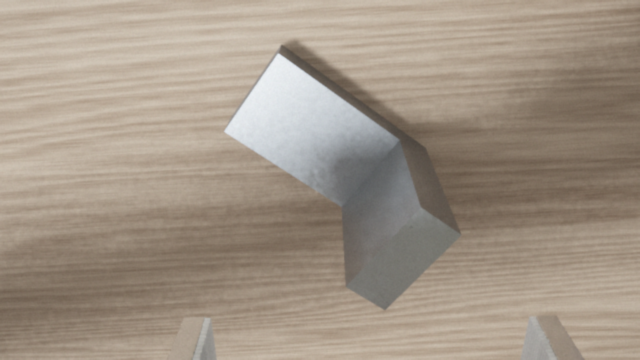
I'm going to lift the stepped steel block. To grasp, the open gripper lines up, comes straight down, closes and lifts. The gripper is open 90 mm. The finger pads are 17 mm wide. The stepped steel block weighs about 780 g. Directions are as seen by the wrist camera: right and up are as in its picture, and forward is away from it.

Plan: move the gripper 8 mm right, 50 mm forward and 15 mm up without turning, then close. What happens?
It swings in the fingers, since they grip too far from its center of mass.

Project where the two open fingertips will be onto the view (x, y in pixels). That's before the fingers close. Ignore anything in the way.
[260, 260] and [494, 259]
